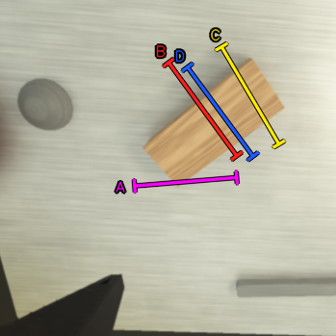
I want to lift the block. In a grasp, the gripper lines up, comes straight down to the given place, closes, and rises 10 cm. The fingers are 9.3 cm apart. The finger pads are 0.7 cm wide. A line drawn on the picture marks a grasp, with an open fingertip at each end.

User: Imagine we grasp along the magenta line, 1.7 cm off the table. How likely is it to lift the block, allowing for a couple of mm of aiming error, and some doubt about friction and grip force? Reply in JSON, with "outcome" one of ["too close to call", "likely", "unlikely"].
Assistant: {"outcome": "unlikely"}
